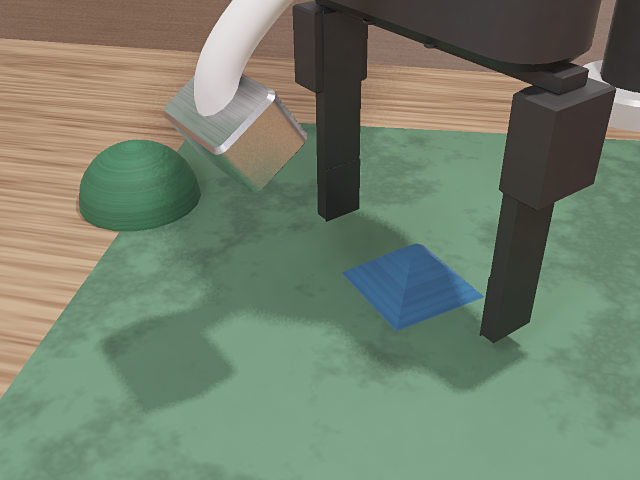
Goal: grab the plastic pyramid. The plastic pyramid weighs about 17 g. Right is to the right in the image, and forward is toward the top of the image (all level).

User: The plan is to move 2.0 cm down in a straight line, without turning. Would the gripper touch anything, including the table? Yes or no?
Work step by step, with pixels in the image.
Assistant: Path of the gripper's tip: (411, 264) to (409, 297)
Height above the table: 1.2 cm to -0.8 cm
After 1.3 cm, a finger hits the table at (326, 241).
Answer: Yes
